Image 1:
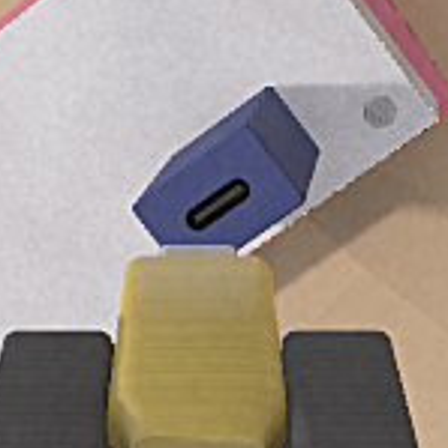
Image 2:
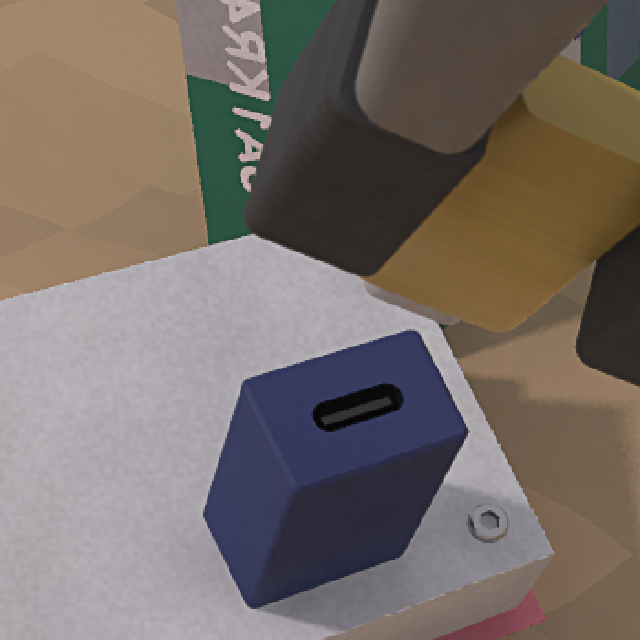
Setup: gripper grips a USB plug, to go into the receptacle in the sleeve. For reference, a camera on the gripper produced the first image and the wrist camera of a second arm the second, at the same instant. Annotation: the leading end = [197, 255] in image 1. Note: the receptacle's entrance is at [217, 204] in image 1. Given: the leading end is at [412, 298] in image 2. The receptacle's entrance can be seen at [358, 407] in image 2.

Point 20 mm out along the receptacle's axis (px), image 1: [194, 247]
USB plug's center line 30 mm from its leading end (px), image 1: [197, 396]
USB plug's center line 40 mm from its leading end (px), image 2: [596, 114]
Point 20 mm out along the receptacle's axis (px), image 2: [402, 301]
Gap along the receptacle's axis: 21.6 mm
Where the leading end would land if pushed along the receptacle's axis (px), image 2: [363, 412]
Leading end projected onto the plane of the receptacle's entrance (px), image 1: [222, 208]
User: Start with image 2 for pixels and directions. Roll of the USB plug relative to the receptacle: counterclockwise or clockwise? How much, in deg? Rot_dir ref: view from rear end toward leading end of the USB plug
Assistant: Clockwise, 38°
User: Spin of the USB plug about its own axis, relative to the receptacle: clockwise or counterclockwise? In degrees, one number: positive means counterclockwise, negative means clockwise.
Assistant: -38
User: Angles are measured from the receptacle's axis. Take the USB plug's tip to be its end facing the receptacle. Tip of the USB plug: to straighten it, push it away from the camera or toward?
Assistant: Toward
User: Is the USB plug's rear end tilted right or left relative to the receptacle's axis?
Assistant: Right
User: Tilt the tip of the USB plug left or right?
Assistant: Right
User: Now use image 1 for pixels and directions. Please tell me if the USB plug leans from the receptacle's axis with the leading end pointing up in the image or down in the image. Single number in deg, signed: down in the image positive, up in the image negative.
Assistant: -9
